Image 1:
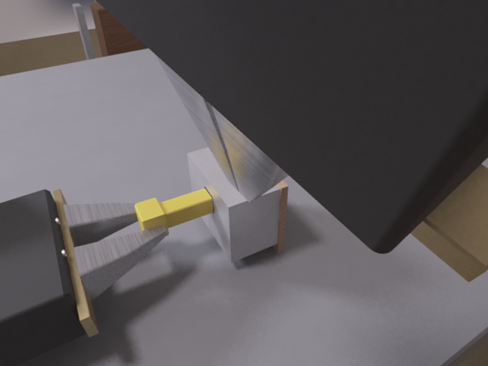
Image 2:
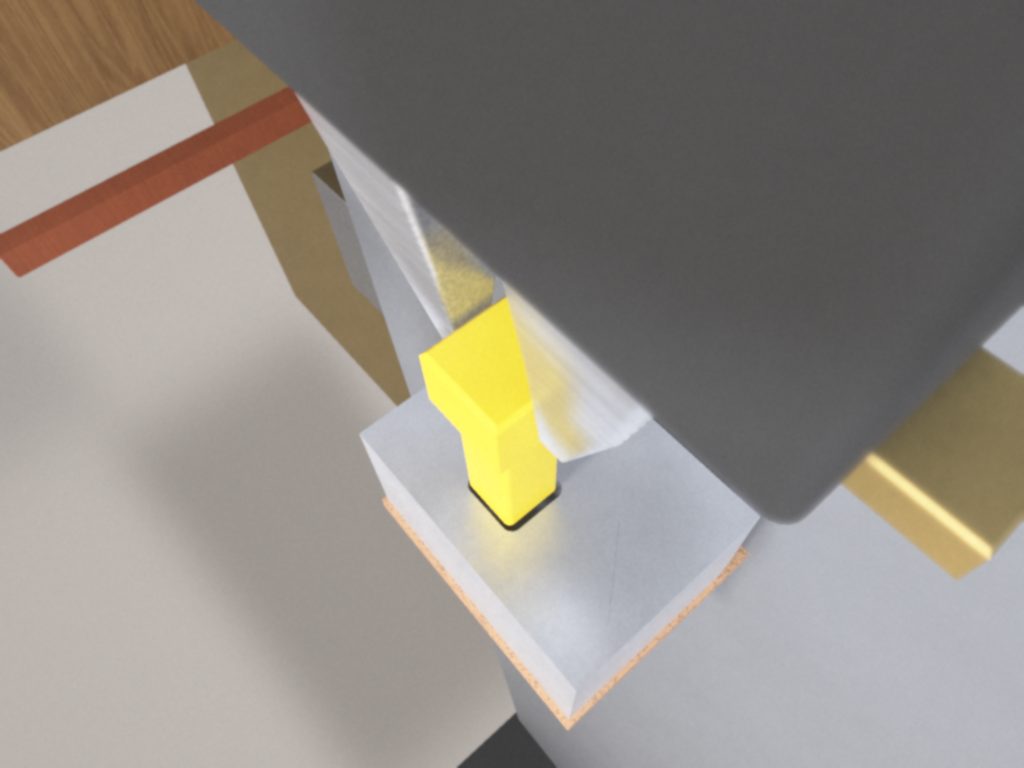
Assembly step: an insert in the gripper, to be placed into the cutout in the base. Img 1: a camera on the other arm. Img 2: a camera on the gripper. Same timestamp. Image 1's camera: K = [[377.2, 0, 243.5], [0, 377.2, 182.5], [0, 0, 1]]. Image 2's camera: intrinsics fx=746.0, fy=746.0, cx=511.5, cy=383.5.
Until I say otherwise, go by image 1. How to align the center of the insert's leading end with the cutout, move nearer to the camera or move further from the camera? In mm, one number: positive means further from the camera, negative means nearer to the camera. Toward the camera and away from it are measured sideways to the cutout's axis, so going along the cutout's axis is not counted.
1
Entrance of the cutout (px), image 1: (209, 199)
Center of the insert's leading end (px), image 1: (209, 200)
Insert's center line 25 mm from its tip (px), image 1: (179, 210)
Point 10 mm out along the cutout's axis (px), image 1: (197, 203)
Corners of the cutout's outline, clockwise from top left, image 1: (204, 185), (213, 197), (214, 214), (205, 202)
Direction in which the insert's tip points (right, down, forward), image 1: [0.88, -0.29, 0.36]
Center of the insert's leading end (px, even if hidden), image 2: (512, 484)
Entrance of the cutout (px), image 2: (514, 486)
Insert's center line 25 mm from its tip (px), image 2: (509, 436)
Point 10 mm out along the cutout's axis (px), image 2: (513, 468)
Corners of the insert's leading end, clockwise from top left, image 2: (470, 482), (516, 446), (555, 487), (509, 525)
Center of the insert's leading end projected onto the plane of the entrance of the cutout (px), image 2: (512, 485)
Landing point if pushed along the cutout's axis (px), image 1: (209, 200)
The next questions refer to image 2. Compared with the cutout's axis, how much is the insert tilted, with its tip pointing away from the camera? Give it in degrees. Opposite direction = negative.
0
